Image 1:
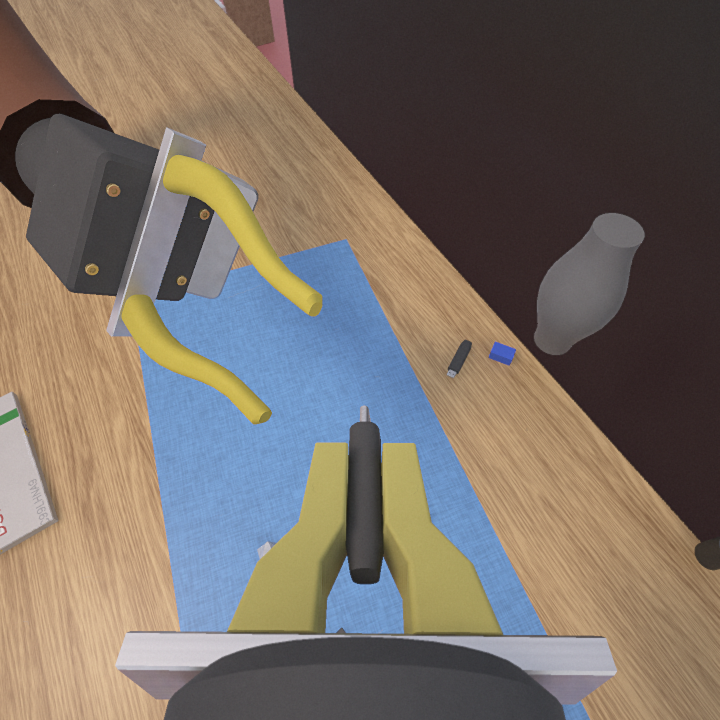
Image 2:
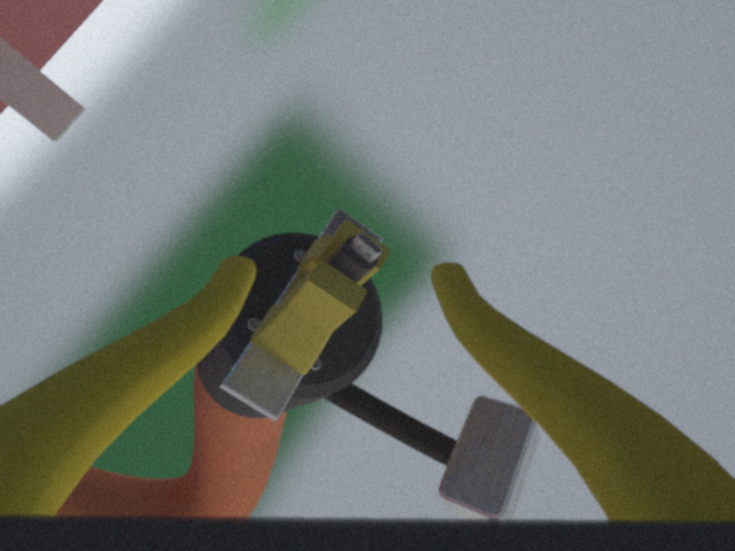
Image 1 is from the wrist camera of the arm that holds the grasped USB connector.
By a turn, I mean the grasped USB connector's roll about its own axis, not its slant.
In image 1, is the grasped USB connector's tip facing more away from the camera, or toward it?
away
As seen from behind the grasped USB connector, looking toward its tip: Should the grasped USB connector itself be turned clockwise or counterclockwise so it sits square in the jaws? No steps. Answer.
clockwise
